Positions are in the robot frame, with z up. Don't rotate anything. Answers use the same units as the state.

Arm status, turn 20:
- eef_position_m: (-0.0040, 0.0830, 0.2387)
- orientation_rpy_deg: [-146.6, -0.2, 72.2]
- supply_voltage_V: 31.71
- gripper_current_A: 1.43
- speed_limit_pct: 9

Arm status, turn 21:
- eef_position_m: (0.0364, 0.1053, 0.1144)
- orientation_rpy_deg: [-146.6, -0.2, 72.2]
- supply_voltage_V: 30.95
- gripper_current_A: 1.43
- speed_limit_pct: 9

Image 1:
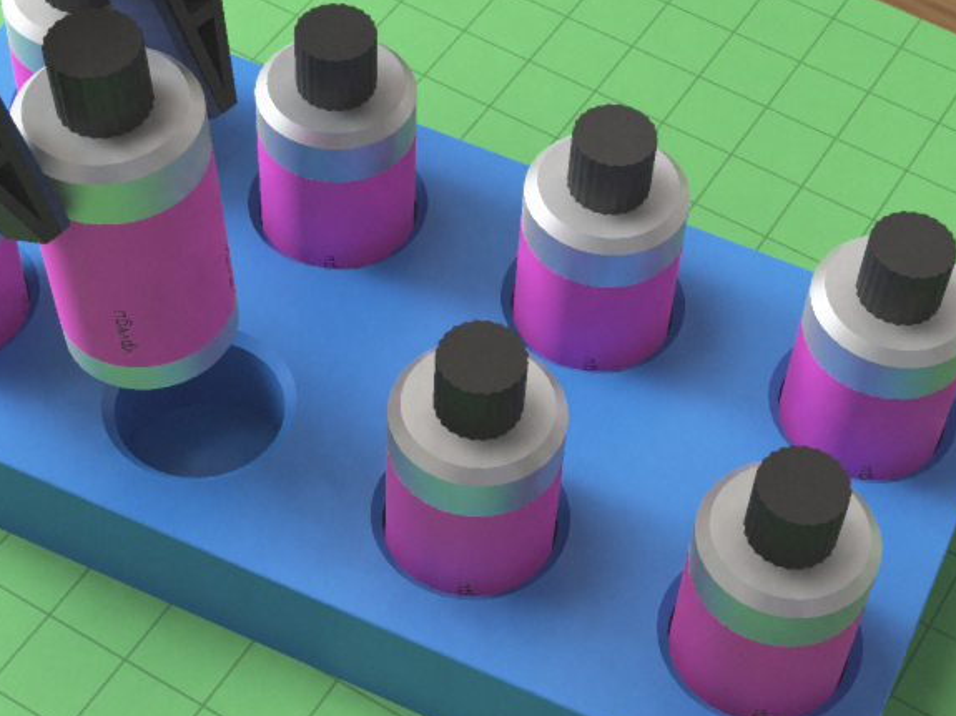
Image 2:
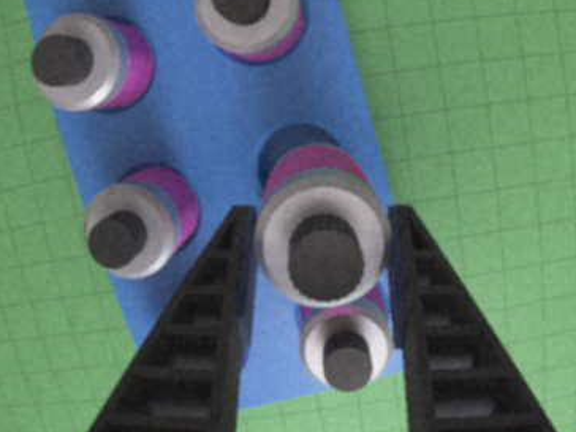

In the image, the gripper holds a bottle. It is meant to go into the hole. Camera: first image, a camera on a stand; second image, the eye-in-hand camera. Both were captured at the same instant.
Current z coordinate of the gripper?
0.1144
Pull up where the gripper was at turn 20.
(-0.0040, 0.0830, 0.2387)
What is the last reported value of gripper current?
1.43 A
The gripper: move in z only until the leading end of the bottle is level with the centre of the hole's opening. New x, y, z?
(0.0364, 0.1053, 0.0920)
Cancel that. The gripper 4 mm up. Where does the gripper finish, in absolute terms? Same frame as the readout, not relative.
(0.0364, 0.1053, 0.1184)
